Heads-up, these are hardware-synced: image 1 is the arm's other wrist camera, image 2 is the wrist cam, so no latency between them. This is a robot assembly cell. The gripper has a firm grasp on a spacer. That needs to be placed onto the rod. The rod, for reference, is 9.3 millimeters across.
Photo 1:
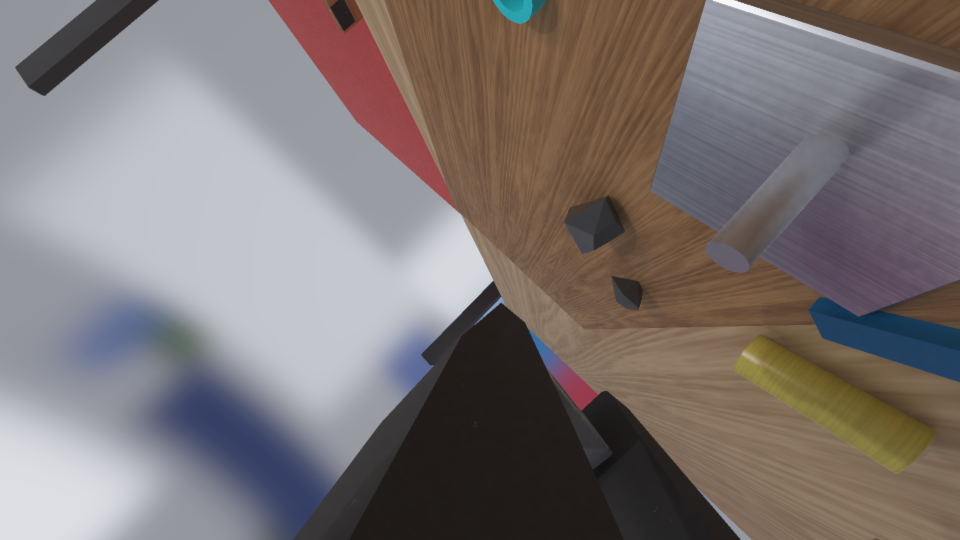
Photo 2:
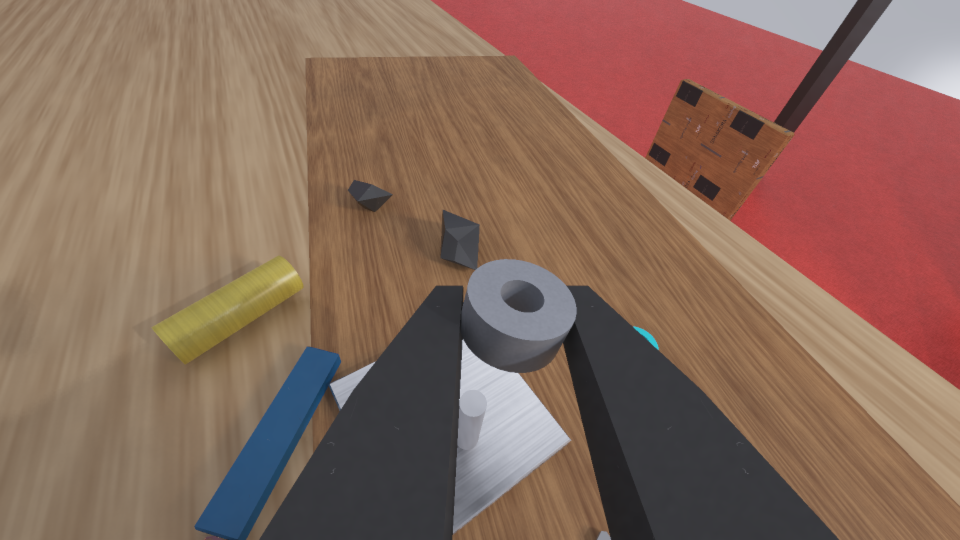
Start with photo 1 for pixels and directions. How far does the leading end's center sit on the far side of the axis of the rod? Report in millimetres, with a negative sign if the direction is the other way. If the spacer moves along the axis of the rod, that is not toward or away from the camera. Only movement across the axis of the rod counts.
-3.2

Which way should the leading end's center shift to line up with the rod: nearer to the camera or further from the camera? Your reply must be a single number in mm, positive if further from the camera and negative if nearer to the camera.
3.2

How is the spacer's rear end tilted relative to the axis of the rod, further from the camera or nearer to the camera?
further

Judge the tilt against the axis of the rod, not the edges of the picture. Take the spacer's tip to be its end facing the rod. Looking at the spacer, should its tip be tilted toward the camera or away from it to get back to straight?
away

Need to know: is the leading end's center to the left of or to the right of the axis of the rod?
left

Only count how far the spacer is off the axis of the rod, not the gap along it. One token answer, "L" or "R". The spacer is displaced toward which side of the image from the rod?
L

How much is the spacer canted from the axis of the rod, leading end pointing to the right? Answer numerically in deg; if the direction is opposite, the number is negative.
8
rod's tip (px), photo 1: (726, 257)
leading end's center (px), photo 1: (567, 395)
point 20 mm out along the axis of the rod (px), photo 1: (665, 324)
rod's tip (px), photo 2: (473, 402)
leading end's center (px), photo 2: (509, 329)
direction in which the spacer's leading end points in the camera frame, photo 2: [-0.19, 0.74, 0.65]
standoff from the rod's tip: 45.1 mm
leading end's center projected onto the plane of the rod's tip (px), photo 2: (489, 404)
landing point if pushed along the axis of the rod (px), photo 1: (711, 238)

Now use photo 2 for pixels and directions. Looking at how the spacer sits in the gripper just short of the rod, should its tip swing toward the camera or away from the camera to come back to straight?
Its tip should swing 7° away from the camera.
